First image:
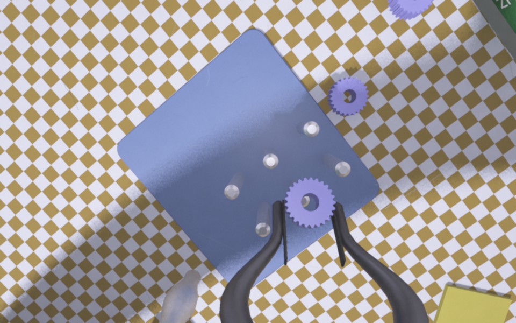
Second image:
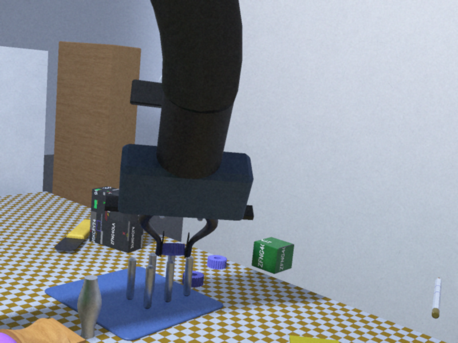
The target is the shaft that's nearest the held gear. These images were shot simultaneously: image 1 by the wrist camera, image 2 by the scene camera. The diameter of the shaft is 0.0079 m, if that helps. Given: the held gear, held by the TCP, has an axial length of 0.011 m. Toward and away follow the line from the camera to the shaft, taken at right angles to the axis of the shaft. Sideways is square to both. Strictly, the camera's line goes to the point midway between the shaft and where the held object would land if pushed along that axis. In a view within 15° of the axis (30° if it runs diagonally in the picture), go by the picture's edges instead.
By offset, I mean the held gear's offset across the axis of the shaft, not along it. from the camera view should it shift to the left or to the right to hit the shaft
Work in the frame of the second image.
to the left

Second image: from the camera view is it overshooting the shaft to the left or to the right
to the right

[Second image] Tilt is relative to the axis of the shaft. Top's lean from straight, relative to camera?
23° away from the camera.

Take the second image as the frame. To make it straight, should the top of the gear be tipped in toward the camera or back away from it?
It should be tipped 23 degrees in toward the camera.
